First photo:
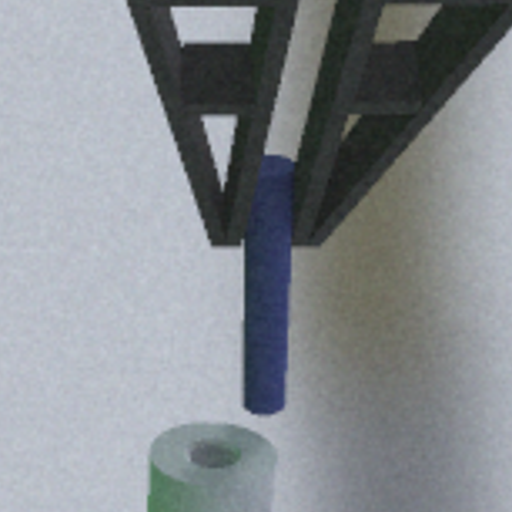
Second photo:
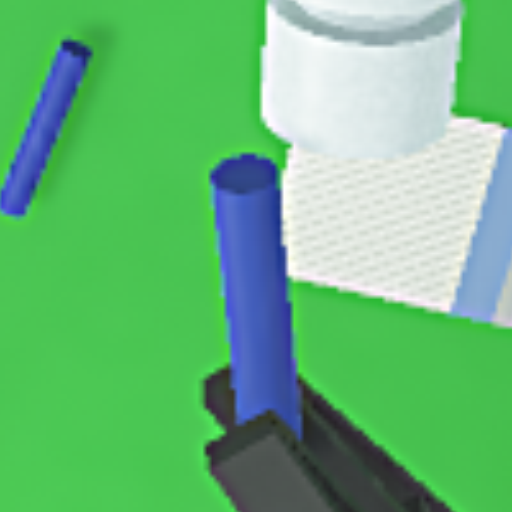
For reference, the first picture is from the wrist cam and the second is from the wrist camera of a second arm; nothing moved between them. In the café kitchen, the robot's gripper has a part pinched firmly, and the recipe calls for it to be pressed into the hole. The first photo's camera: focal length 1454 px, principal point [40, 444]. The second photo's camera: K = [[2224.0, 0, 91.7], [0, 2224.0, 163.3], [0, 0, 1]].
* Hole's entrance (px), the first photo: [213, 453]
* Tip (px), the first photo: [263, 402]
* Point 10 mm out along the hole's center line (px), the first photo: [218, 361]
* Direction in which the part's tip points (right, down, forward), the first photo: [0.07, 0.78, 0.62]
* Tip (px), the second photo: [244, 173]
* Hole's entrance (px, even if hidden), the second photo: [354, 111]
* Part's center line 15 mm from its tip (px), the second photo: [262, 353]
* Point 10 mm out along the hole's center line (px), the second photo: [343, 238]
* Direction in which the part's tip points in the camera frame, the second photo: [-0.12, -0.82, -0.56]
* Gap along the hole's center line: 1 mm
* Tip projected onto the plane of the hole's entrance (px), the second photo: [245, 154]
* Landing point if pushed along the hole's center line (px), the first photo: [262, 415]

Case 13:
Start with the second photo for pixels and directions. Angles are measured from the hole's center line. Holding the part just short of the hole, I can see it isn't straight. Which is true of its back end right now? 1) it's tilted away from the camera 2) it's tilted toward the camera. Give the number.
1

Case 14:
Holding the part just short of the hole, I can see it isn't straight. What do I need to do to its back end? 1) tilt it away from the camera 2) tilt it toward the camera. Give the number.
2

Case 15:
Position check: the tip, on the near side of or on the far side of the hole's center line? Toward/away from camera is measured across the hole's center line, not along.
Near side

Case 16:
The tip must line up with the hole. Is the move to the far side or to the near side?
Far side

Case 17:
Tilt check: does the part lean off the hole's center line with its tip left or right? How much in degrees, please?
Left, 7.6 degrees

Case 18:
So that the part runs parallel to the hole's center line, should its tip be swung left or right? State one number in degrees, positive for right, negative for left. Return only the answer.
+7.6

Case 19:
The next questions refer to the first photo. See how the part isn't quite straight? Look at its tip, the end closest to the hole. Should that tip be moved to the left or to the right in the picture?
Left

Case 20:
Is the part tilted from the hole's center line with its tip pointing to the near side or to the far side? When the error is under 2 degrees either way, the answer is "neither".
Far side
